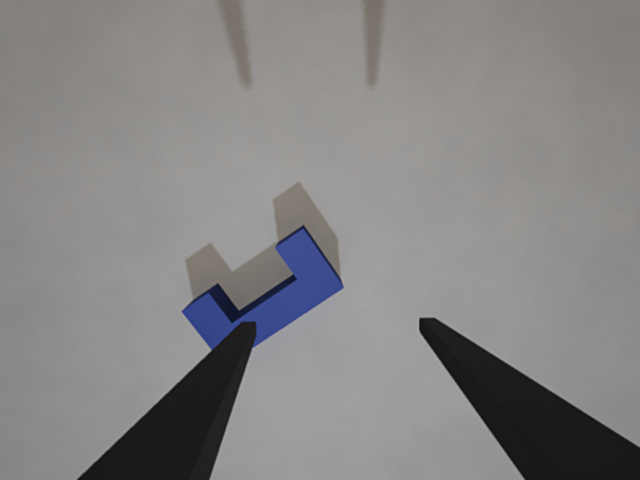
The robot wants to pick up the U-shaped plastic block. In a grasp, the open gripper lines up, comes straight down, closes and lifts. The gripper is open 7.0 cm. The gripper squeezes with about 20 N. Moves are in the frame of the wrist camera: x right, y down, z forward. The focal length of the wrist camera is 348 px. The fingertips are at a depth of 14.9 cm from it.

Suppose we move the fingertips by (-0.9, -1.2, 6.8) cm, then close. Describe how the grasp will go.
The fingers miss it, and close on air.
